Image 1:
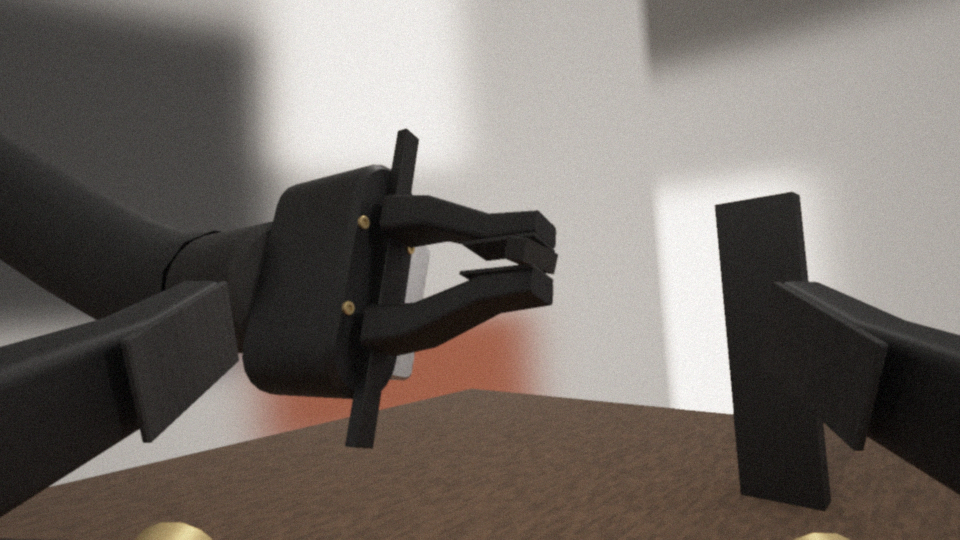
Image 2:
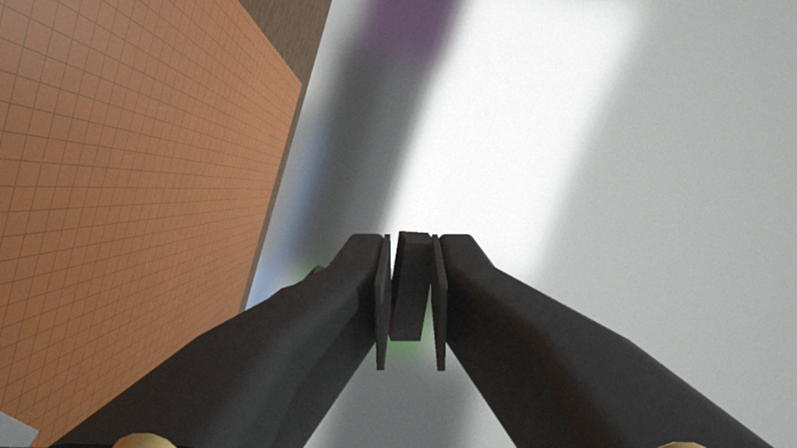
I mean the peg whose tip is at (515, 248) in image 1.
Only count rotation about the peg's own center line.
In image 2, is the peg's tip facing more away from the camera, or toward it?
Away

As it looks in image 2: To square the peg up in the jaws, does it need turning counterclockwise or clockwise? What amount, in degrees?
Clockwise, 13°

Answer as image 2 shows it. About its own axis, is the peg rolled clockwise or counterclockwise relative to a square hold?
Counterclockwise
